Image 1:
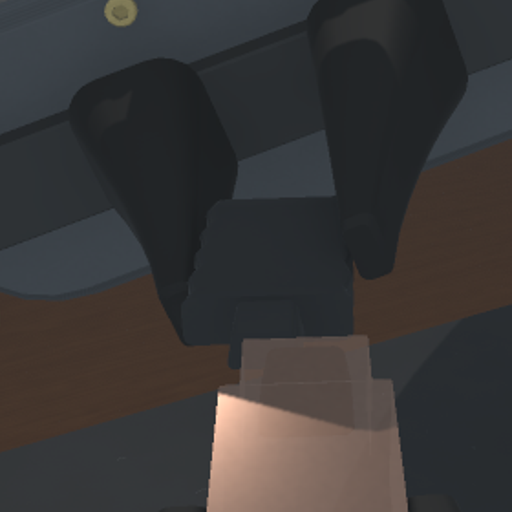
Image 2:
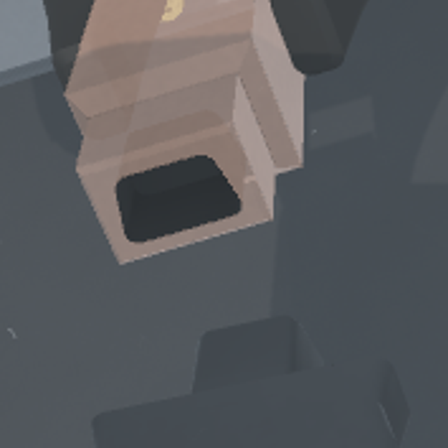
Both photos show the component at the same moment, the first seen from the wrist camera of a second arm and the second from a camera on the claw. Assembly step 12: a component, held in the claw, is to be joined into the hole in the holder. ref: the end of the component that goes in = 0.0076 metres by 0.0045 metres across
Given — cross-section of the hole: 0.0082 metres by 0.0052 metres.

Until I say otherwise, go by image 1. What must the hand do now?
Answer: Tilt the component's tail end 3° to the left and 4° nearer to the camera, pivoting on its tip. Twist it 2° anticlockwise, as seen from its tail end. Move the component 4.0 mm to the right and 5.7 mm nearer to the camera. Then slide it straight in.

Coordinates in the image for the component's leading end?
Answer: [263, 350]

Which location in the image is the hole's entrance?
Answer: [305, 370]

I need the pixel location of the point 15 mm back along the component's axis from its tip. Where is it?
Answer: [274, 267]

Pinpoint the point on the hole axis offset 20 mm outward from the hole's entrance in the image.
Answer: [304, 238]

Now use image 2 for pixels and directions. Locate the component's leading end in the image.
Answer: [256, 349]

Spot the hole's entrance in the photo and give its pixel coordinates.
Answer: [174, 198]

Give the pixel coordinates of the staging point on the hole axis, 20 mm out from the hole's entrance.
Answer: [135, 441]

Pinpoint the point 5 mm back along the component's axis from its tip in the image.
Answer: [250, 419]

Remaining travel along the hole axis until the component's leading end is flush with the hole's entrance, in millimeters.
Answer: 9.2 mm

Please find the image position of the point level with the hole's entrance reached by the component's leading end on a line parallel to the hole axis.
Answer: [262, 247]

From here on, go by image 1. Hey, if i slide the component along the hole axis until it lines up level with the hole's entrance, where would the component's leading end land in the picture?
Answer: [260, 420]
